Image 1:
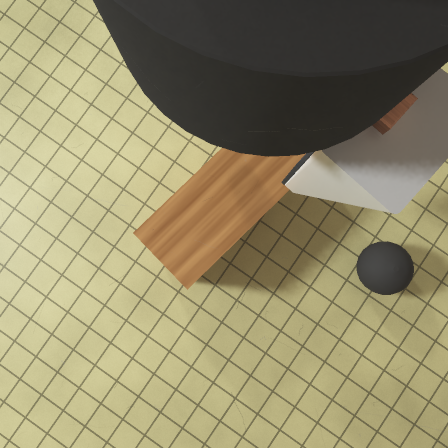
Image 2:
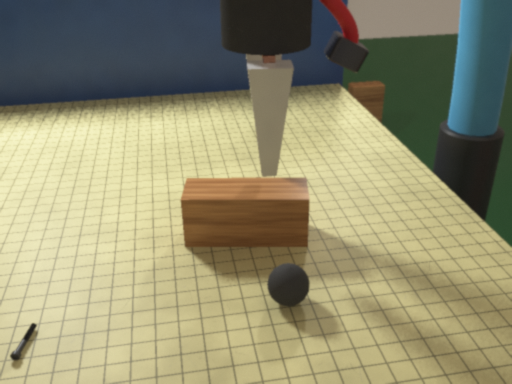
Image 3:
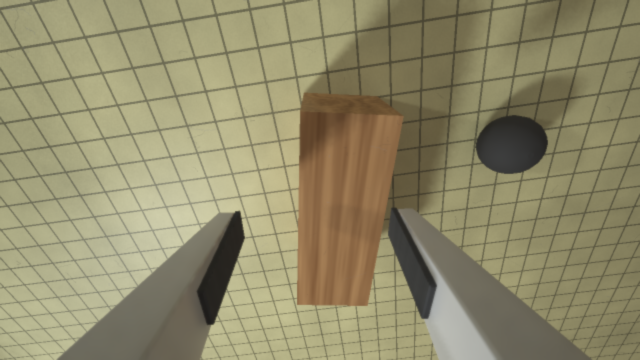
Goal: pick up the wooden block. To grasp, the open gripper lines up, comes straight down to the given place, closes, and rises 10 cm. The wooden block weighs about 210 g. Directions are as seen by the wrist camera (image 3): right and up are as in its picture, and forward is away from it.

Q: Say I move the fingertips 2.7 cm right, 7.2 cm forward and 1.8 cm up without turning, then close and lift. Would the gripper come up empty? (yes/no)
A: yes

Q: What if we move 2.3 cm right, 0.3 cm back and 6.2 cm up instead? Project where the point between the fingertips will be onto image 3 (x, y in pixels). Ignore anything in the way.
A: (371, 78)

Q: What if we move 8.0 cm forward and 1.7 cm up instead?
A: (317, 182)
